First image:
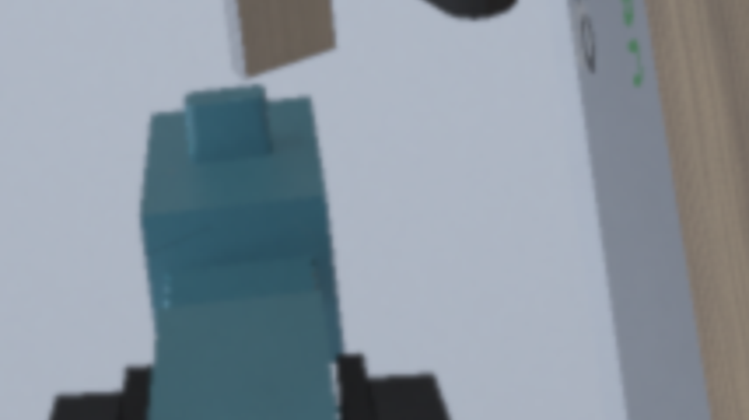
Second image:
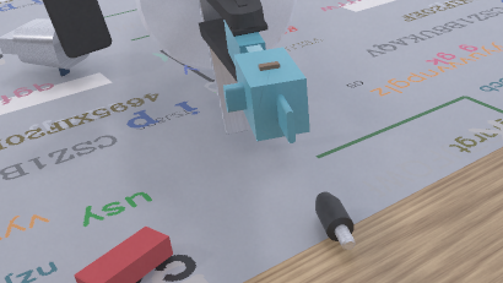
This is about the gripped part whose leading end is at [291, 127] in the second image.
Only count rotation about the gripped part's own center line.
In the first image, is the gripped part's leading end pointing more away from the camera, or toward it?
away
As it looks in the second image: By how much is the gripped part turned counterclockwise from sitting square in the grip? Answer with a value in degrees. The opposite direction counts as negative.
-3
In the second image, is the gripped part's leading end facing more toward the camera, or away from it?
toward
